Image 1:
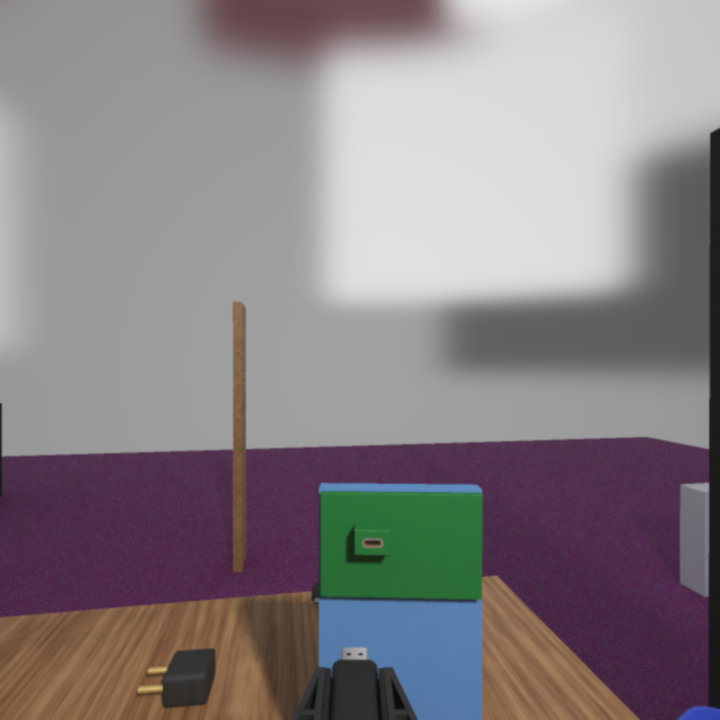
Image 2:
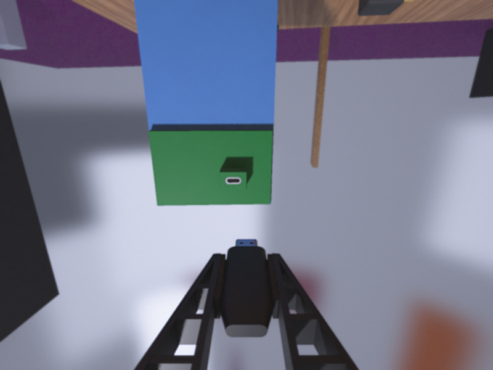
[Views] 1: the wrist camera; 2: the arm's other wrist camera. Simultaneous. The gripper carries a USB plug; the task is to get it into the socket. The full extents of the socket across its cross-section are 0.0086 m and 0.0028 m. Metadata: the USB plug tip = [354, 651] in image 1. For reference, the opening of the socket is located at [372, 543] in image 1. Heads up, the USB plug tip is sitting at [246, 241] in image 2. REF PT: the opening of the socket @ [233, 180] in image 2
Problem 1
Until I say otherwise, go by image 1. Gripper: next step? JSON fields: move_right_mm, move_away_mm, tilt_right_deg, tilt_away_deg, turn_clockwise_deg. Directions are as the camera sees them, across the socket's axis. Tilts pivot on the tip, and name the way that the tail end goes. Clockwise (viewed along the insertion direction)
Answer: {"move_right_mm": 6.0, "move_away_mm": 0.3, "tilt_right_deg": -2, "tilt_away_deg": 0, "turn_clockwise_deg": 0}
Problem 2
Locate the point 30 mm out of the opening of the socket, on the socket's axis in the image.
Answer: [373, 572]
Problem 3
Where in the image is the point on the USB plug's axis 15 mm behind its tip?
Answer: [354, 688]
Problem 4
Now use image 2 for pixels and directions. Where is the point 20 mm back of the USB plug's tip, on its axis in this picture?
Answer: [246, 276]
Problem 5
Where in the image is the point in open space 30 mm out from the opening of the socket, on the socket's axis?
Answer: [232, 195]
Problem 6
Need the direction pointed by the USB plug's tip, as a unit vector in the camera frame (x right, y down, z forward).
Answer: [0.00, -0.30, 0.95]
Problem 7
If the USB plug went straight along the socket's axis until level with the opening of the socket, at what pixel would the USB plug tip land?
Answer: [242, 181]
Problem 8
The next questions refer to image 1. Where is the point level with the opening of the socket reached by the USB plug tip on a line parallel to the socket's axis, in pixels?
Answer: [360, 542]
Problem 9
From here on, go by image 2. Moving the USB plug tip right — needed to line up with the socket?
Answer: No
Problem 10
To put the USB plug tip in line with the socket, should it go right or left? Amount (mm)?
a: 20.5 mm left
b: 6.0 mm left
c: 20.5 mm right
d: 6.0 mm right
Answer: b
